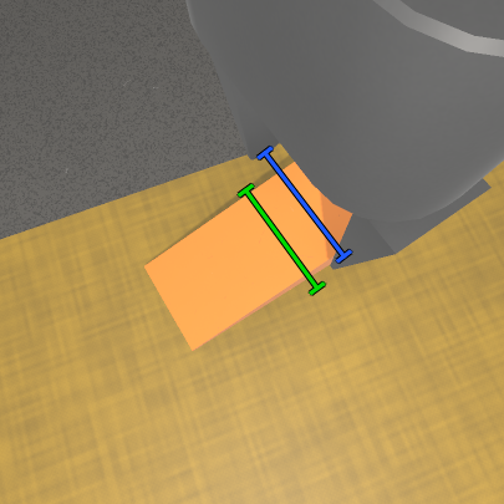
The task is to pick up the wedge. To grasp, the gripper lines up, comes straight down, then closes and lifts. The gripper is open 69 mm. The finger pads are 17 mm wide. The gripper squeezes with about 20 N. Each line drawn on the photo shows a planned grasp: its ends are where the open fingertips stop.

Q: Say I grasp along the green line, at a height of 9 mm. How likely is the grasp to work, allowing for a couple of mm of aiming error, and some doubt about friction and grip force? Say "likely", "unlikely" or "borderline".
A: likely
